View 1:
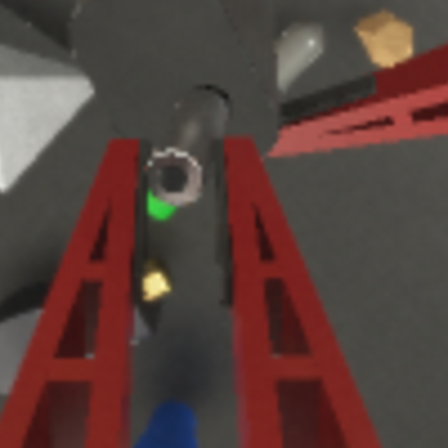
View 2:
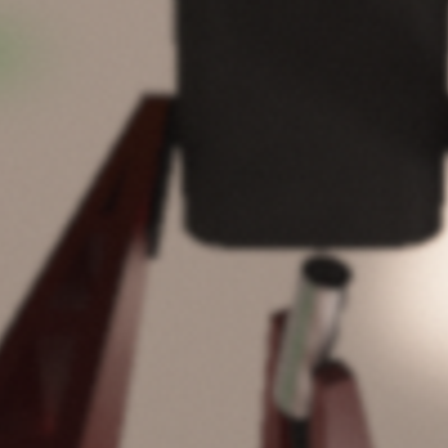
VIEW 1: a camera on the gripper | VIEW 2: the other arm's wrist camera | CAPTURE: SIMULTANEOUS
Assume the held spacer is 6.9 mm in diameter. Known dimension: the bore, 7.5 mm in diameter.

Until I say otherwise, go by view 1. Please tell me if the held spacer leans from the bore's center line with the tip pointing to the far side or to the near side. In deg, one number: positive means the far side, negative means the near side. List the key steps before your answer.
Tip at (202, 112)
20 mm back along its center line: (174, 176)
If it were straight, that would be at (197, 197)
The difference has a component of 18.0 px to the near side
At about 7.35 px/mm, that's 18.0 / 7.35 = 2.4 mm
Its back end leans asin(2.4 / 20) = 7° that way, so its tip points to the far side
So: 7
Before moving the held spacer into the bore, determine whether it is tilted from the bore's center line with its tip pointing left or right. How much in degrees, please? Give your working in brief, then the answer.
Tip at (202, 112)
20 mm back along its center line: (174, 176)
If it were straight, that would be at (197, 197)
The difference has a component of 24.1 px left
At about 8.65 px/mm, that's 24.1 / 8.65 = 2.8 mm
Its back end leans asin(2.8 / 20) = 8° that way, so its tip points right
So: 8° right
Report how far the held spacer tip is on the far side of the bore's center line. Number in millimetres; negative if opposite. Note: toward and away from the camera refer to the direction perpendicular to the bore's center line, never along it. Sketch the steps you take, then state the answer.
View 1: tip at (202, 112), bore at (205, 108)
View 2: tip at (326, 271), bore at (356, 208)
Let g be the gap along the axis, d the offset away from view 1's camera, and s the offset to the right in view 1
s ≈ -0.4 mm
In view 1 it looks 0.5 mm out along the axis: 0.49 g + 0.87 d = 0.5
In view 2 it looks 7.7 mm out along the axis: 0.84 g - 0.28 d + 0.46 s = 7.7
Solving: g = 8.1 mm, d = -4.0 mm
So: -4.0
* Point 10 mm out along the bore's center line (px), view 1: (203, 145)
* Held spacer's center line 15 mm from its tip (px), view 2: (305, 363)
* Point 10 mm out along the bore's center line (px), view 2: (355, 277)
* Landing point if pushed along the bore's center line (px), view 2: (326, 215)
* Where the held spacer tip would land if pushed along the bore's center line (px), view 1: (204, 83)
